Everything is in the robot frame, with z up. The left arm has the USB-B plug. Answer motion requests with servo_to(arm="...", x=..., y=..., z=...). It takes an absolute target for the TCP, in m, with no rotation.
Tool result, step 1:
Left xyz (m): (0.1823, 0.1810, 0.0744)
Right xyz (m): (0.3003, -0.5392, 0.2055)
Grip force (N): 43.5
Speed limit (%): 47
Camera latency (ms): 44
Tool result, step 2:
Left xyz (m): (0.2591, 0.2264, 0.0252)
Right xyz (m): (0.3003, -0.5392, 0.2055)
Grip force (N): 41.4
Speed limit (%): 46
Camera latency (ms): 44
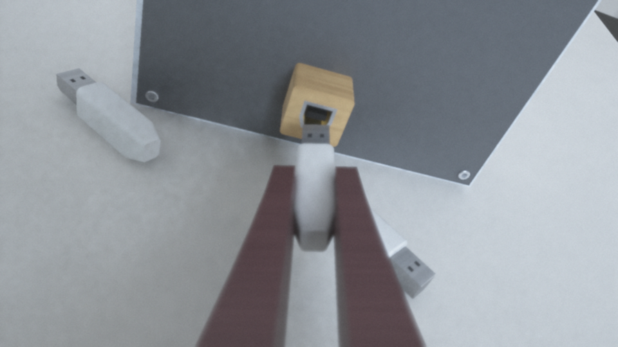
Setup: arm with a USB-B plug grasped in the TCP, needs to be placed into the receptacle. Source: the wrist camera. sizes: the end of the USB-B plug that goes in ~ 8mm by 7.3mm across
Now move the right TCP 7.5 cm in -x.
servo_to(arm="right", x=0.2253, y=-0.5392, z=0.2055)
